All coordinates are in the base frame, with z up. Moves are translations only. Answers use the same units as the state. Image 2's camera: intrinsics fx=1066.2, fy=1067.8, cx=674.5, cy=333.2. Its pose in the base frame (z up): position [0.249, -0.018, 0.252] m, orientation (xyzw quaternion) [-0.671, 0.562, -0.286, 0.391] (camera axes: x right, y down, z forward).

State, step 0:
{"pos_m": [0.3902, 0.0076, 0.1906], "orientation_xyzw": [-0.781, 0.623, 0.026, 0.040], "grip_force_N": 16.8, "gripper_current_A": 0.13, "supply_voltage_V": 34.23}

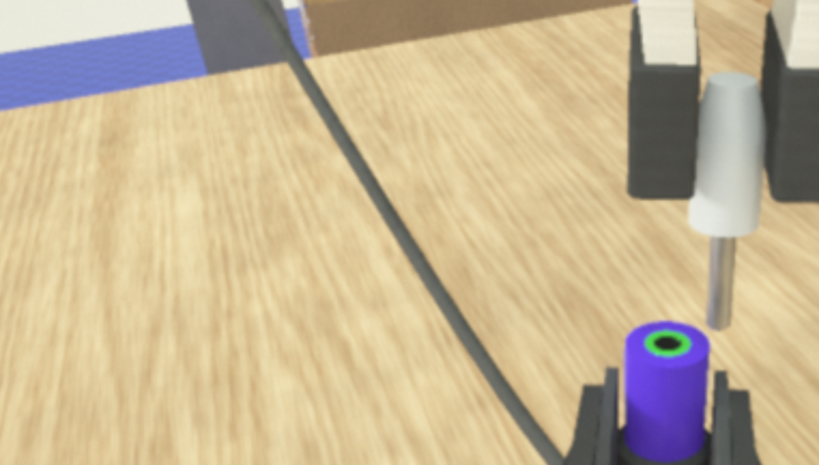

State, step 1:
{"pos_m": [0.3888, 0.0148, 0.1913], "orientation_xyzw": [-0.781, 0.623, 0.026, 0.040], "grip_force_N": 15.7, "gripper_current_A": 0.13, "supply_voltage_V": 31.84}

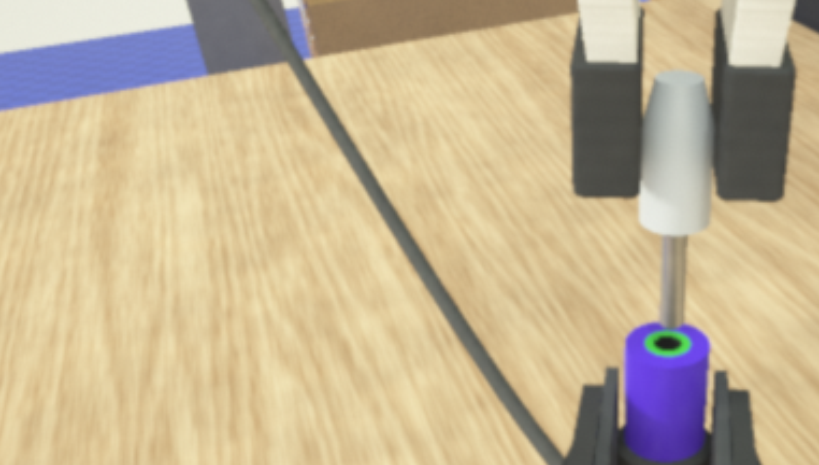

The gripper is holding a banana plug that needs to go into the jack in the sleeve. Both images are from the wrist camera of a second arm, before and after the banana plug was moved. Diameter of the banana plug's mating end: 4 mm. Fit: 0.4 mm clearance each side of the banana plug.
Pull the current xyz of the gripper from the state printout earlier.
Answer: [0.3888, 0.0148, 0.1913]

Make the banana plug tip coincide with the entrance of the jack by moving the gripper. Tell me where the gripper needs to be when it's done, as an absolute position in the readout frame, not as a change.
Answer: [0.3919, 0.0164, 0.1857]
